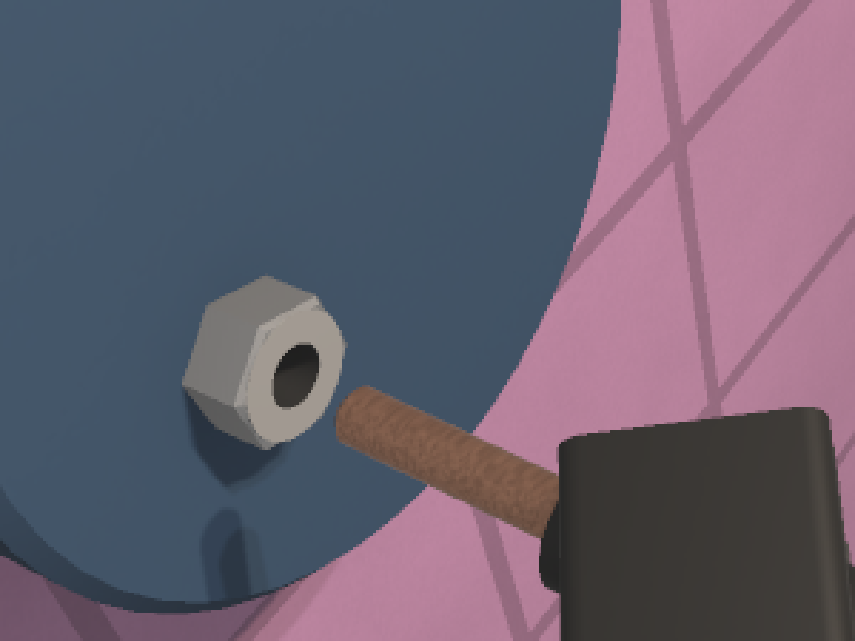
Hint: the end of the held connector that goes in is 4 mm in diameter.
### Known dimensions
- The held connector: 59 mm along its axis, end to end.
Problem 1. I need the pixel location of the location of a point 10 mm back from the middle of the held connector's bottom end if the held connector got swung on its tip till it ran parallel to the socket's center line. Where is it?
(476, 466)
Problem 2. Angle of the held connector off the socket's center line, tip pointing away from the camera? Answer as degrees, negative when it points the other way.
-1
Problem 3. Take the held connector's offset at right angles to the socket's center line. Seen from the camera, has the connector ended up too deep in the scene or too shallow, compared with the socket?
Too shallow
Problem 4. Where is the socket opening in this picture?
(295, 375)
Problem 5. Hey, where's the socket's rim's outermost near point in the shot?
(275, 367)
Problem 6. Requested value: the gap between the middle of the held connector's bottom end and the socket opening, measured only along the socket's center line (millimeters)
8.4
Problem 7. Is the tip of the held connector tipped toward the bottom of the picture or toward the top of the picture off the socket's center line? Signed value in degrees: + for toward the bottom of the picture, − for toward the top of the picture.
-2
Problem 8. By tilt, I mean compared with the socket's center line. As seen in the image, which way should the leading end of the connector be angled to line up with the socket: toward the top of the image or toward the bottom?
bottom
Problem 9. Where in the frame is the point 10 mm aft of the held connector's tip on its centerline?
(475, 472)
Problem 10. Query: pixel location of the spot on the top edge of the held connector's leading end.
(359, 392)
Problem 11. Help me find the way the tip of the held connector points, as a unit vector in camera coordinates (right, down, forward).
[-0.84, -0.38, 0.38]
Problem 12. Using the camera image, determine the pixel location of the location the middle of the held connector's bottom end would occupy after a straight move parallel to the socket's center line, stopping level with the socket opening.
(250, 369)
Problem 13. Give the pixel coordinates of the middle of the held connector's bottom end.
(349, 412)
